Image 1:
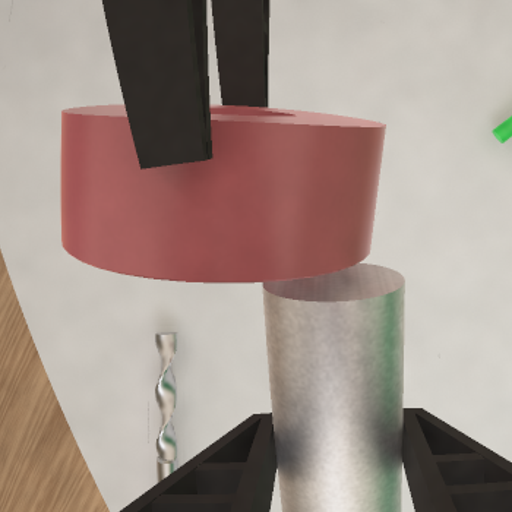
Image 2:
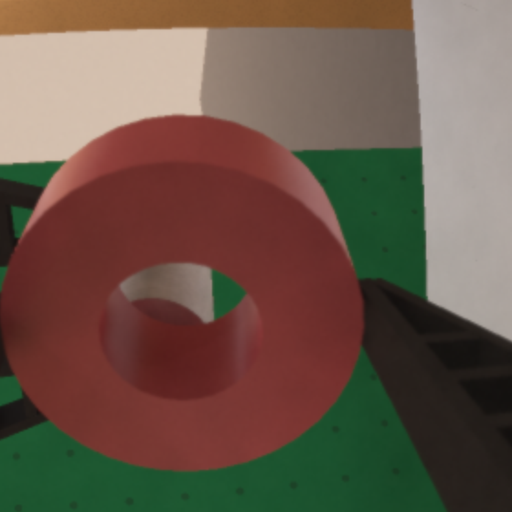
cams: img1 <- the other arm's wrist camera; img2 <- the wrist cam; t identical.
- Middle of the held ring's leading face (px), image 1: (216, 235)
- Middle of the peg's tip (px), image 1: (333, 279)
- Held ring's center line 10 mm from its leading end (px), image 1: (220, 165)
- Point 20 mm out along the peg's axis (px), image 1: (330, 130)
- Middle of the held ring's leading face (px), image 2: (184, 266)
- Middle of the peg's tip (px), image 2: (153, 355)
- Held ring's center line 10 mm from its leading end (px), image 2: (182, 302)
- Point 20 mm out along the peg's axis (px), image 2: (146, 425)
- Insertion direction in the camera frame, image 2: [-0.05, -0.33, 0.94]
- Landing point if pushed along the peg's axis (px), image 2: (184, 252)
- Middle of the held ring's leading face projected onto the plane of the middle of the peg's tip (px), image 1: (219, 273)

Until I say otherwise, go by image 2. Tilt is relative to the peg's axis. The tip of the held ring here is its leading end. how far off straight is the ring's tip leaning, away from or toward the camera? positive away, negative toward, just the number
-7°

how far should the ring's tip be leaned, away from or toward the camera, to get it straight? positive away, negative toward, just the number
+7°

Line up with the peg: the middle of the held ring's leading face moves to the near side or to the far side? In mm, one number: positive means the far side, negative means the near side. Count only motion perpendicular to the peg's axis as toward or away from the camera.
17.1

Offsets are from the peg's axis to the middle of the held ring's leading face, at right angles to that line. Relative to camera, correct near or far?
Far

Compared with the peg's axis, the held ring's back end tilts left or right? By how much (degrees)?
0°

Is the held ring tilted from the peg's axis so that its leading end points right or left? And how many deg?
0°

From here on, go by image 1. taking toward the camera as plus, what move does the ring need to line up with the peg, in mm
+7.4 mm

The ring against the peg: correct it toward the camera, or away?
toward the camera
